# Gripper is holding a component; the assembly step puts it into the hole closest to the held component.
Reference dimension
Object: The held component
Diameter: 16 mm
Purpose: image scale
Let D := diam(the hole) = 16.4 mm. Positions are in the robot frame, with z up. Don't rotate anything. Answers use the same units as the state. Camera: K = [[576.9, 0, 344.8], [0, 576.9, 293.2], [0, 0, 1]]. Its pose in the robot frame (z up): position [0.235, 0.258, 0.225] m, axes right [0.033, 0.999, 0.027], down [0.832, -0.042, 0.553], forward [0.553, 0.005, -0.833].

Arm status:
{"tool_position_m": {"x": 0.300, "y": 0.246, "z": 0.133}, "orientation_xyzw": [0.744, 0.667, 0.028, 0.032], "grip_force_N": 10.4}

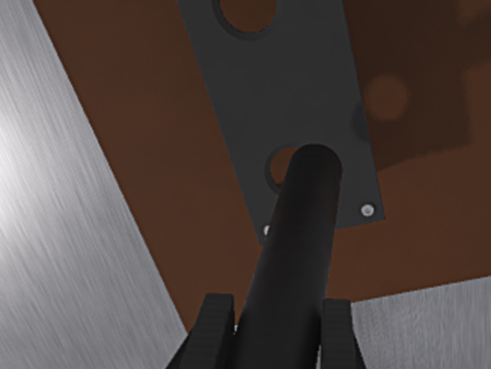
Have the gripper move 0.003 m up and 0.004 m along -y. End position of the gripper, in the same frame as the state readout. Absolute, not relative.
{"x": 0.300, "y": 0.242, "z": 0.136}
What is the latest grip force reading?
10.4 N
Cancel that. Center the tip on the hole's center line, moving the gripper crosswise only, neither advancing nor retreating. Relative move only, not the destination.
{"x": 0.008, "y": -0.008, "z": 0.000}
